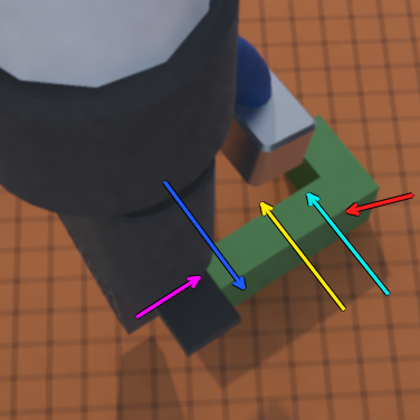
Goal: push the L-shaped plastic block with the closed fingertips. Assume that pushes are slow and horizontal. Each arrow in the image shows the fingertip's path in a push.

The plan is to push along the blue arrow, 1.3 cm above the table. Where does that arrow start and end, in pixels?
From [165, 182] to [243, 287]

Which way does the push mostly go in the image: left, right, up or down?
down

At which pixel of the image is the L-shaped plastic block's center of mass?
[288, 222]

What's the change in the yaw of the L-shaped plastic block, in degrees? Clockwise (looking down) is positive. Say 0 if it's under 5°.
-26
